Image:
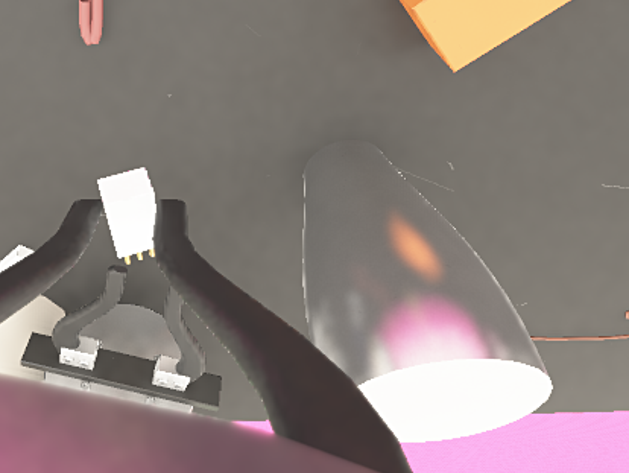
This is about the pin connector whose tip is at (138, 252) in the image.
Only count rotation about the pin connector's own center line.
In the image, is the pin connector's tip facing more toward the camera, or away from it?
away
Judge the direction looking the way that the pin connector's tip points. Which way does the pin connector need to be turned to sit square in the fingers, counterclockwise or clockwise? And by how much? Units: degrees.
17.9 deg clockwise
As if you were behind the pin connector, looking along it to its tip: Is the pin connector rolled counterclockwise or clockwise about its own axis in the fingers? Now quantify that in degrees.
17.9 deg counterclockwise
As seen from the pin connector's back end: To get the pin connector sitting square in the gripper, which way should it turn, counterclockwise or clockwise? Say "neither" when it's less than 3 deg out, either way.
clockwise
